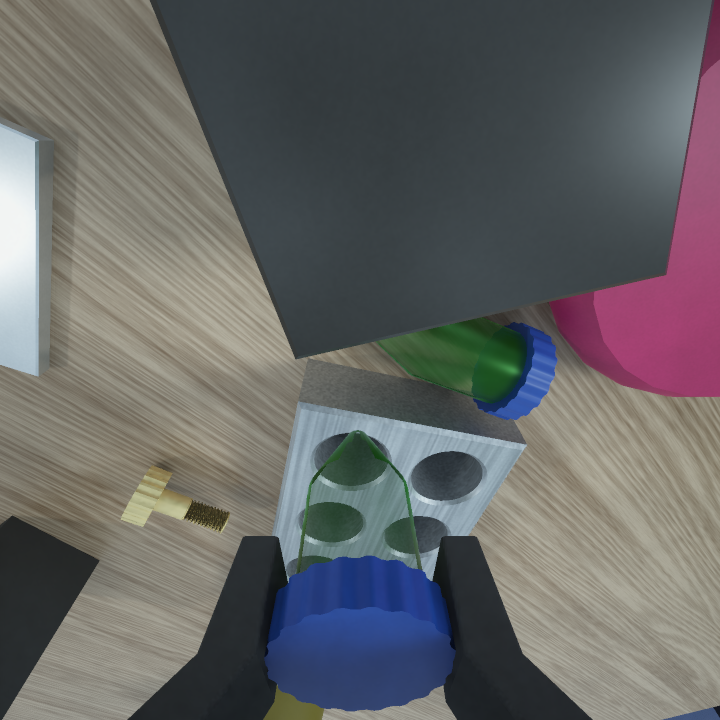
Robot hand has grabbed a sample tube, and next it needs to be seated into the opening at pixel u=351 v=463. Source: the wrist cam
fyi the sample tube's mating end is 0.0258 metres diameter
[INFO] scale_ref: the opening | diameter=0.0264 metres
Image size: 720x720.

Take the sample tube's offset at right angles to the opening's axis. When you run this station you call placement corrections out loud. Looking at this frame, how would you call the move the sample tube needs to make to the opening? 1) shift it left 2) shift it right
1
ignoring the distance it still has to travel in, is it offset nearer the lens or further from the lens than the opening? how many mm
nearer the lens, 18.0 mm
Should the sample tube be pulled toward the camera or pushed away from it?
pushed
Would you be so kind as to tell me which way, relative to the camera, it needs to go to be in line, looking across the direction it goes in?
Away from the camera
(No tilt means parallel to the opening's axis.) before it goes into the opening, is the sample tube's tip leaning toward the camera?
no
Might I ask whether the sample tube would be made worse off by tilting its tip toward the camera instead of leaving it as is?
No
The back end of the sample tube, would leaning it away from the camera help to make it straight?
Yes
